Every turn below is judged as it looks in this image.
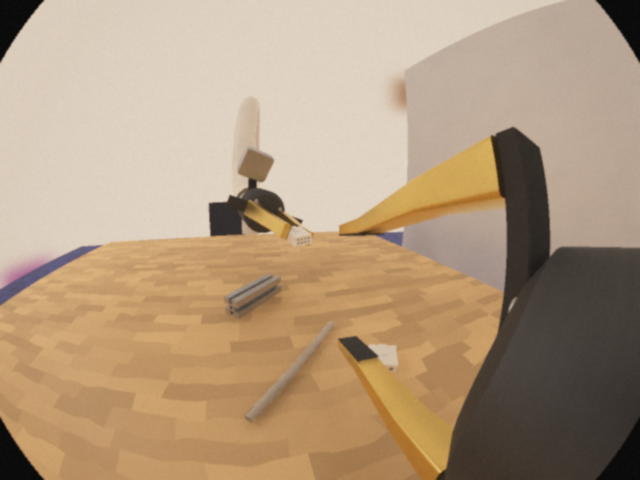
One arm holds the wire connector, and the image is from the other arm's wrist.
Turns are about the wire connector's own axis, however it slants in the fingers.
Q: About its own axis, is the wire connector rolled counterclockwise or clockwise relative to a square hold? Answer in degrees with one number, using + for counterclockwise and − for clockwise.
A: 26
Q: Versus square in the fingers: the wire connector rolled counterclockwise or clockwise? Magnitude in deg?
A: 26 degrees counterclockwise
